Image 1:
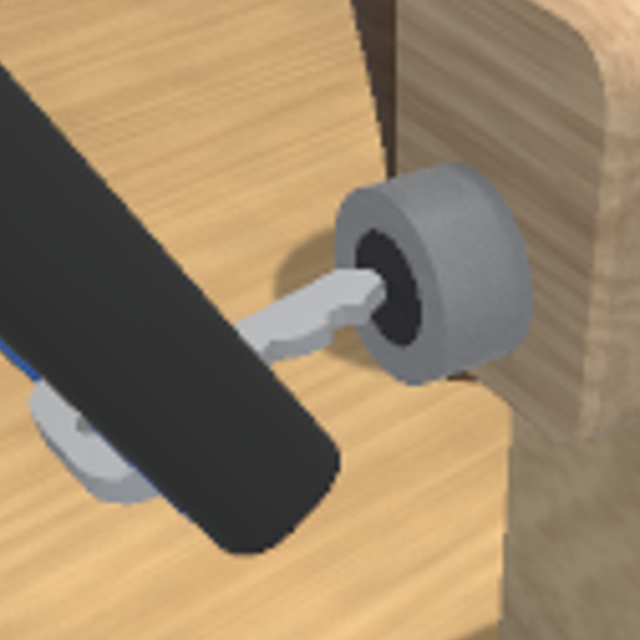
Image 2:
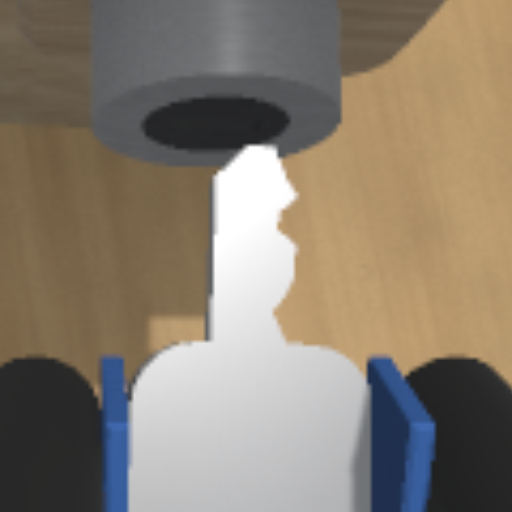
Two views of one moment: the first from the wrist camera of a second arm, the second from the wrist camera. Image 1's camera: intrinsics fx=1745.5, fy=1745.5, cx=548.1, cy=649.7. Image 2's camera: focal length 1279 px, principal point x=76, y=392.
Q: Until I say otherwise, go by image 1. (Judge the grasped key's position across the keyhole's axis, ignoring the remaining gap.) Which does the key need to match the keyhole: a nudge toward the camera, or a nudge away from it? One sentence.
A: It needs a nudge away from the camera.
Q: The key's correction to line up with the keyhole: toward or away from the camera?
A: Away
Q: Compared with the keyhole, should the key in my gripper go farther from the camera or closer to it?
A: It should go farther from the camera.
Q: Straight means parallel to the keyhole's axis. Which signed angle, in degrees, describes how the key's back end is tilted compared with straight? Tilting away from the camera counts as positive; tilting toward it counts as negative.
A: +7°
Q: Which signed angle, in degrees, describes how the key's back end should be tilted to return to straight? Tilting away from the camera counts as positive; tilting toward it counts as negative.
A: -7°
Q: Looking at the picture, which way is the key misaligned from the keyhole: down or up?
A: Up
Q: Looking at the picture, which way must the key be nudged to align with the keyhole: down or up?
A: Down
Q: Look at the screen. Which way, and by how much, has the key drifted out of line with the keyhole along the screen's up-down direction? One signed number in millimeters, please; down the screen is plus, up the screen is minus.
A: -1 mm
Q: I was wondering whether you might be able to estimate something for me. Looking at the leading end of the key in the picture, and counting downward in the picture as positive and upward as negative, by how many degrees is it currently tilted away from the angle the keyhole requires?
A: -10°
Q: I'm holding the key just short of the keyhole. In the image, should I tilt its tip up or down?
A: Down
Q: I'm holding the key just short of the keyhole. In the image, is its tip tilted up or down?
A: Up
